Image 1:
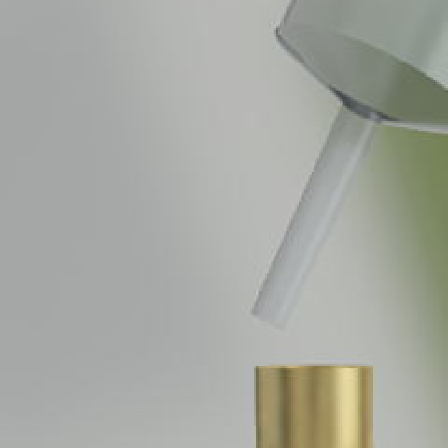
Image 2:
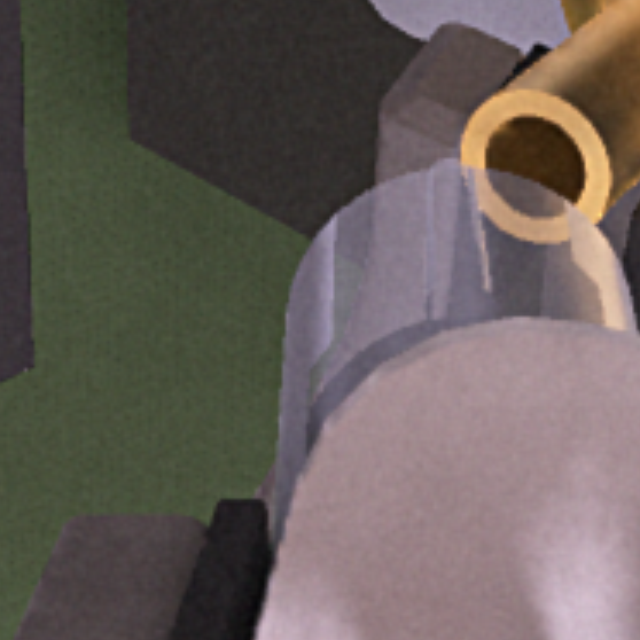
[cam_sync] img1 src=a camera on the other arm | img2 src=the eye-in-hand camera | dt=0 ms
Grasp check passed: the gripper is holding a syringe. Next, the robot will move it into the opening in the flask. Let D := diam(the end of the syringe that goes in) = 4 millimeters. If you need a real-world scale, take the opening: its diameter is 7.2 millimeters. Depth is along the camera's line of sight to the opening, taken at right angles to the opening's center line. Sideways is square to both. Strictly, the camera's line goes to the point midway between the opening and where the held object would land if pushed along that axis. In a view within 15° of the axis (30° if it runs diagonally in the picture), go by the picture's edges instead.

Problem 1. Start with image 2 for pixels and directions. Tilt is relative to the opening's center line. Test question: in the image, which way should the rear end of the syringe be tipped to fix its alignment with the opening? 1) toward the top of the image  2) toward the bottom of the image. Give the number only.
1

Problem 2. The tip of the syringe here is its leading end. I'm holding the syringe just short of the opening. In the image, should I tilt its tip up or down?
Down

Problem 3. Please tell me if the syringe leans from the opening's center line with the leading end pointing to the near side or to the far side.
far side
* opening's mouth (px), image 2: (535, 167)
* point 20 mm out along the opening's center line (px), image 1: (312, 138)
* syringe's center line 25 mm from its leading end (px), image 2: (461, 340)

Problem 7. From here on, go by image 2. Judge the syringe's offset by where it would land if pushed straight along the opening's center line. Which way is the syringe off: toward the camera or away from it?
Away from the camera, 3.2 mm.
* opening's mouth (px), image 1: (314, 366)
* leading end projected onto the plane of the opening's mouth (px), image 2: (475, 161)
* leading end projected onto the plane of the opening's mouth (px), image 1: (267, 366)
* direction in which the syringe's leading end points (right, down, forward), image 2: [-0.11, -0.46, 0.88]
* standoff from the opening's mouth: 4.0 mm
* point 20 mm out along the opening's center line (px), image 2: (405, 279)
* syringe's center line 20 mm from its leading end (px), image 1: (360, 117)
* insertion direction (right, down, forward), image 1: [0.00, 1.00, 0.08]
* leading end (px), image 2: (450, 181)
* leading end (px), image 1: (267, 321)

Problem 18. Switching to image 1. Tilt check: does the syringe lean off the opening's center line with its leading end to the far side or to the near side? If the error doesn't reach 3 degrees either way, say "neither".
near side

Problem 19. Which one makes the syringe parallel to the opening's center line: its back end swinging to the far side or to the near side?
near side

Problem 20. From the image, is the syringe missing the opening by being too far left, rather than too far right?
Yes
